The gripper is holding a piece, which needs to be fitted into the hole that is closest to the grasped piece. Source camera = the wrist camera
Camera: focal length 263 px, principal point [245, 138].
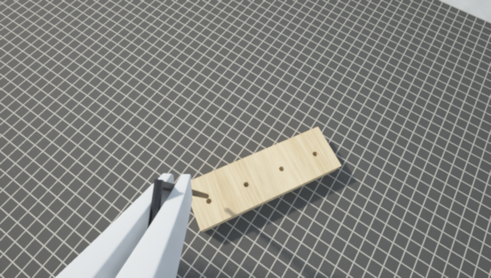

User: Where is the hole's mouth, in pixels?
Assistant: [208, 201]
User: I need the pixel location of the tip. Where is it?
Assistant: [206, 196]
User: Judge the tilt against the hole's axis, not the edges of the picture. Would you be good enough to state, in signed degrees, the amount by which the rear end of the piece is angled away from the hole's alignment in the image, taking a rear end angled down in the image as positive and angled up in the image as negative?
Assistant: +6.5°
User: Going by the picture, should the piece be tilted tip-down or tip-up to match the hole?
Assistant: tip-down
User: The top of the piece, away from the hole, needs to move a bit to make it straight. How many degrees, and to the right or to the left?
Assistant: 6.7° to the right
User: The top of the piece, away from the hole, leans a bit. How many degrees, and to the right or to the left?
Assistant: 6.7° to the left
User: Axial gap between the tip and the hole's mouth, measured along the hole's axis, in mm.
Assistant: Can't tell exactly when looking along the axis: roughly 0 to 16 mm. A side view would help.
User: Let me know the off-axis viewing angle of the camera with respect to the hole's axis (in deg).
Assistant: 10.6 deg
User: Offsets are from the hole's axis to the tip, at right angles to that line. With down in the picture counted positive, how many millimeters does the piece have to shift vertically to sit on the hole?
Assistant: 1.2 mm
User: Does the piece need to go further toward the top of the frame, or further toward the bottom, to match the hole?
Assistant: Further toward the bottom
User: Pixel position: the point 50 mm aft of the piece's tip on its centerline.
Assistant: [179, 189]
